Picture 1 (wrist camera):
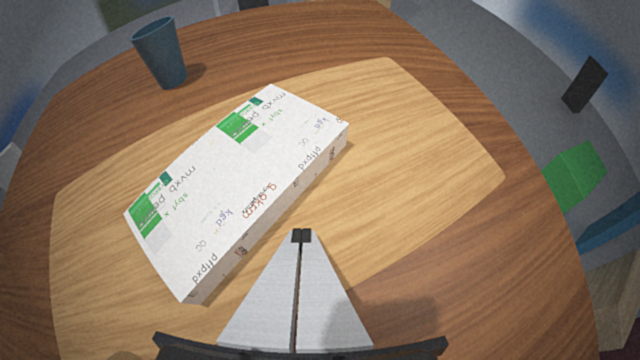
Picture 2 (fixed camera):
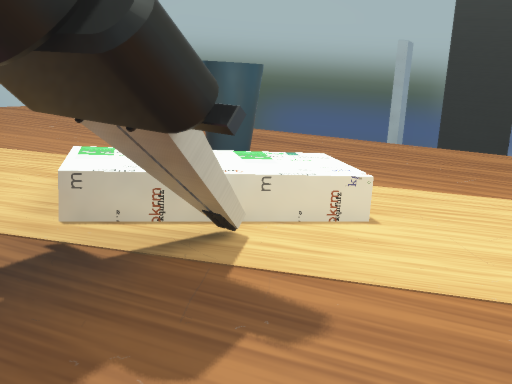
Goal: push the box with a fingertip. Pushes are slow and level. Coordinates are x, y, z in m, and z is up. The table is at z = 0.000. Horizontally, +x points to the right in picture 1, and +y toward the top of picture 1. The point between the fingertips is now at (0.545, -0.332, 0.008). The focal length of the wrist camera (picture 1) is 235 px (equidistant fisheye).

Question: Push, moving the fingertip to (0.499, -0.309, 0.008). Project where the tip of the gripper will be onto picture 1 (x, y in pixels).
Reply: (245, 205)

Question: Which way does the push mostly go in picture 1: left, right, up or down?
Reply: left

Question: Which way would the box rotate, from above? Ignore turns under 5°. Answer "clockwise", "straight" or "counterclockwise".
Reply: clockwise
